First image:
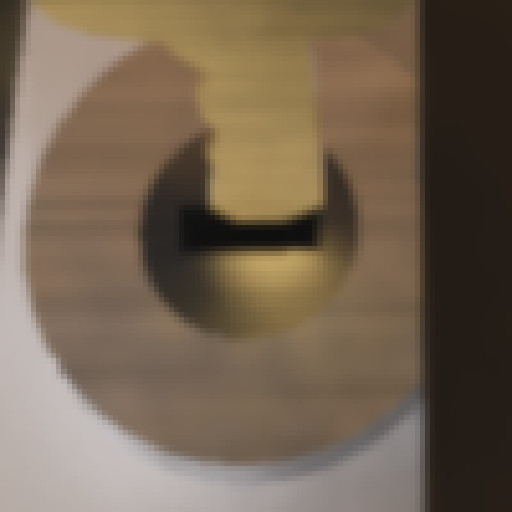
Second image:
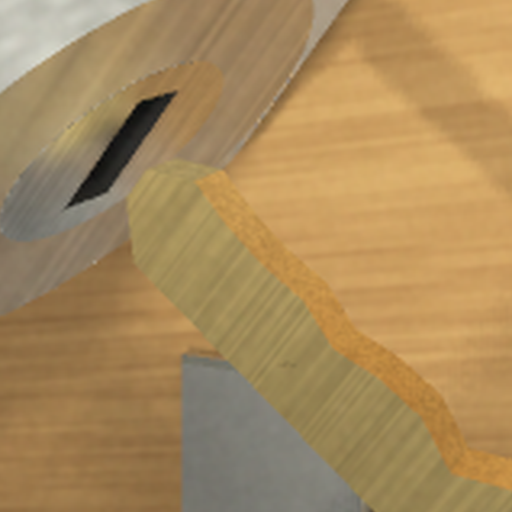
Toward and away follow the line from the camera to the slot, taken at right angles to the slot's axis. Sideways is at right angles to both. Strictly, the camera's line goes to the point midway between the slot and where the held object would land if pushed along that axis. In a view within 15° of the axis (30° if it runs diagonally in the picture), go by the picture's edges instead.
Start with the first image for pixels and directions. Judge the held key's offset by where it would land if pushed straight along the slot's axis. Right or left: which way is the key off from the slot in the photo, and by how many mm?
Right, 1.0 mm

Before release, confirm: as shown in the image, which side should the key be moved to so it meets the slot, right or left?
Left

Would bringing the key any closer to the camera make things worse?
No
